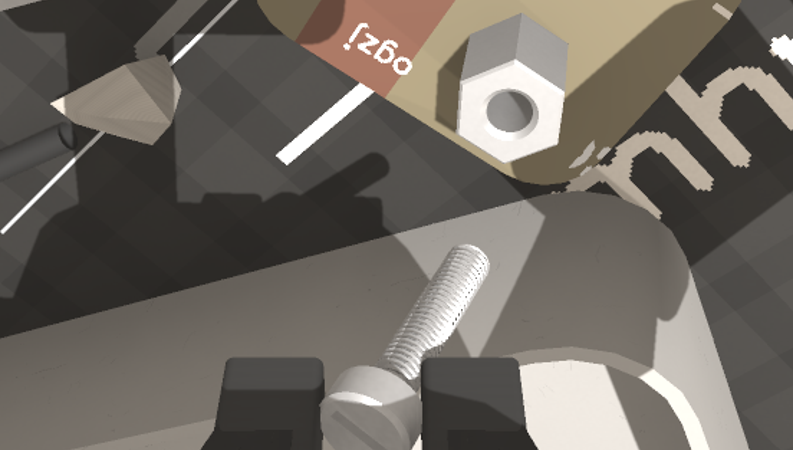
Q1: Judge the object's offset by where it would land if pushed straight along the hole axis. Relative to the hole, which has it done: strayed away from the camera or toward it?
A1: away
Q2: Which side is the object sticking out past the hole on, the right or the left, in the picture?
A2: left
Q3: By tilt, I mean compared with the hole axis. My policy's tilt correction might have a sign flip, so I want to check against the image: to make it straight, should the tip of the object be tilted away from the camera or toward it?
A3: The tip should be tilted away from the camera.
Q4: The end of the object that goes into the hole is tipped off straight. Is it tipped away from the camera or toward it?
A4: toward
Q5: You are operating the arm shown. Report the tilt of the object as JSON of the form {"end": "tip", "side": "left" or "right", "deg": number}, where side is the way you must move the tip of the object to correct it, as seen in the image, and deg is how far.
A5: {"end": "tip", "side": "left", "deg": 15}
